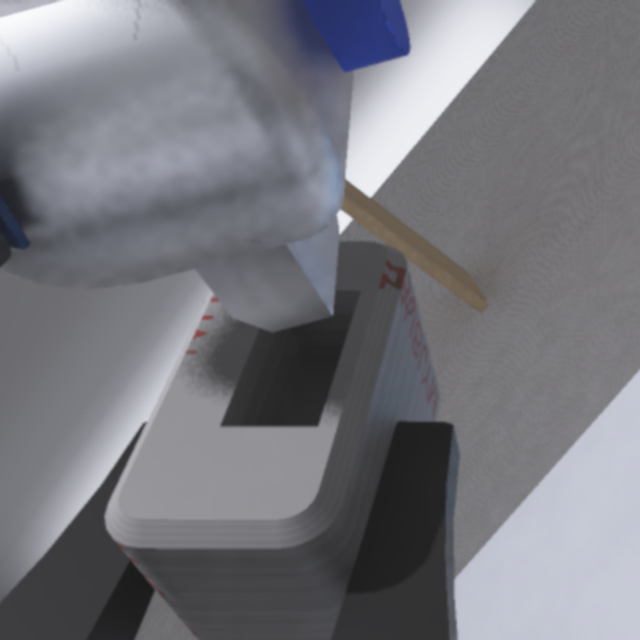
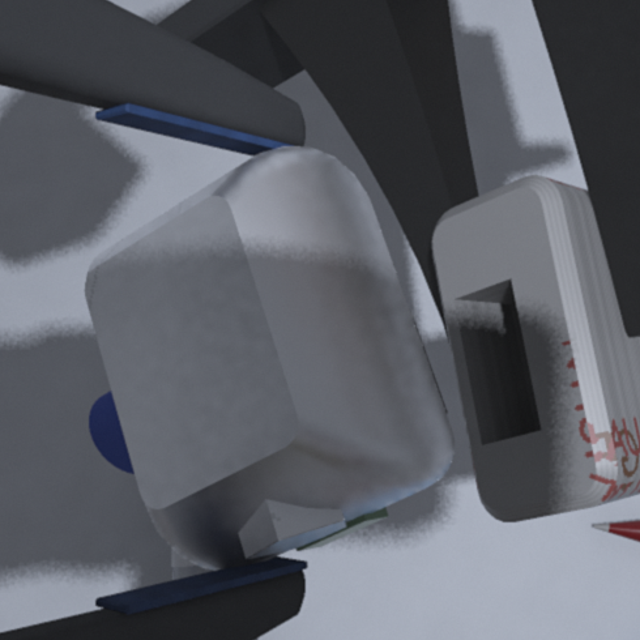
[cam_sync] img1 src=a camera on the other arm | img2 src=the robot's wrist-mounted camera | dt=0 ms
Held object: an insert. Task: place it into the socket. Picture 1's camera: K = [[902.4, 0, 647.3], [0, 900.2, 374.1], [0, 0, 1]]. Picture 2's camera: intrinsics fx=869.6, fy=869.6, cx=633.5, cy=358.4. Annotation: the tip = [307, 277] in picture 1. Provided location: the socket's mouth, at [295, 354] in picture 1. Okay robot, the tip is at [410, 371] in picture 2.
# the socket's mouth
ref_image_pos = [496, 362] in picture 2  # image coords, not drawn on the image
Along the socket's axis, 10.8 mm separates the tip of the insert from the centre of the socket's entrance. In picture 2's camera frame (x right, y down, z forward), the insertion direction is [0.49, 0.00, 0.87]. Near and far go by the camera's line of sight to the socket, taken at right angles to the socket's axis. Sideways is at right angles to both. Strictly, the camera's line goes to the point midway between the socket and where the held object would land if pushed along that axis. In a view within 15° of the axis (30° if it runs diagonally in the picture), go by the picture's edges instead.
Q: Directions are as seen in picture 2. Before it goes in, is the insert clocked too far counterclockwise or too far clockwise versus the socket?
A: counterclockwise
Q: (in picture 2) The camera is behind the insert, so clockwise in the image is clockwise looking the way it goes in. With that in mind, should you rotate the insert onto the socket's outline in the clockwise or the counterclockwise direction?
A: Rotate it in the clockwise direction.
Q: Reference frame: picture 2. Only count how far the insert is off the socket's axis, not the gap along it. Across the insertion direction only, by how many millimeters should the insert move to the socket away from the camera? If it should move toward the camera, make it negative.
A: -4 mm
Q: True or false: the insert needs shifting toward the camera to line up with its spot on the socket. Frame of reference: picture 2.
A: True
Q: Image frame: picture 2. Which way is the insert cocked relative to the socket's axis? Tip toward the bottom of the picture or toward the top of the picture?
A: down
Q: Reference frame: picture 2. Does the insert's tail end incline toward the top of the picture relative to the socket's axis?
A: yes
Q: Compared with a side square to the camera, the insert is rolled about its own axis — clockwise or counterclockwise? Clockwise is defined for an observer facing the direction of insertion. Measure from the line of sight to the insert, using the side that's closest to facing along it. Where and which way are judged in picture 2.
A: counterclockwise
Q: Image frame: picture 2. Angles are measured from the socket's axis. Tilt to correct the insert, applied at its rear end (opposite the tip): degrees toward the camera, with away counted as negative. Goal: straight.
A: -10.4°
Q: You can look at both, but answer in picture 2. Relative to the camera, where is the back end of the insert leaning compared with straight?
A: Toward the camera
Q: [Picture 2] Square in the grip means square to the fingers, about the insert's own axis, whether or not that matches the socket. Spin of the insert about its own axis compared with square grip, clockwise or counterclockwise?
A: counterclockwise
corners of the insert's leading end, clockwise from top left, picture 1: [285, 243], [339, 228], [332, 316], [272, 332]
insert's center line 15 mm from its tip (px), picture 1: [223, 147]
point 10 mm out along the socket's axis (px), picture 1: [265, 283]
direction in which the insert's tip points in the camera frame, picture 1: [0.19, 0.64, 0.74]
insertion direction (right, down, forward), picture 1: [0.00, 0.66, 0.75]
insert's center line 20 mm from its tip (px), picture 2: [292, 361]
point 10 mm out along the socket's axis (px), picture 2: [442, 363]
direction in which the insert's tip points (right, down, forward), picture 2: [0.33, 0.06, 0.94]
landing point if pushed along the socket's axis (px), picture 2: [470, 370]
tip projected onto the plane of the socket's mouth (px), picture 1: [336, 354]
